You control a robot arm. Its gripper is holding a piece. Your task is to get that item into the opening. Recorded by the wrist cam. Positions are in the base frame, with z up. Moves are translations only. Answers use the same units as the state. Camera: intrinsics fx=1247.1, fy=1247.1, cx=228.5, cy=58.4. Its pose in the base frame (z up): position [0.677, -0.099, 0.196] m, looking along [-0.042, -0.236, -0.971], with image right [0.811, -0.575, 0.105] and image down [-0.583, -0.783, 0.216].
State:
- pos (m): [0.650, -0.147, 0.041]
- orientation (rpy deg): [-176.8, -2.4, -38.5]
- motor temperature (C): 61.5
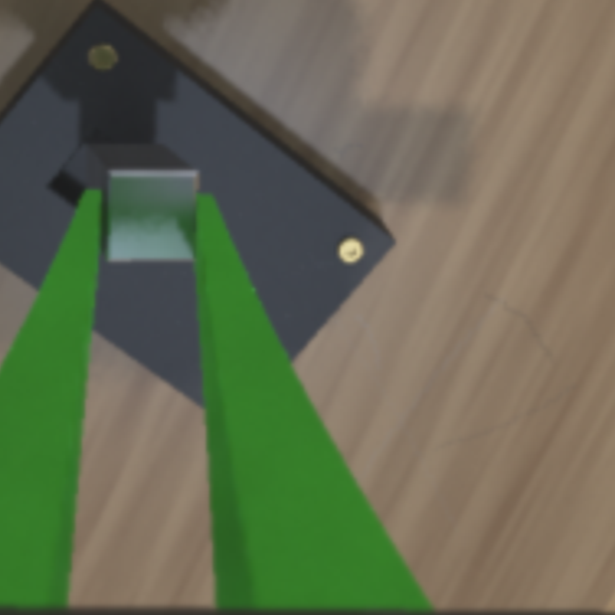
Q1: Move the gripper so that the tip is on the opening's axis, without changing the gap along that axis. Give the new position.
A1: [0.646, -0.147, 0.041]
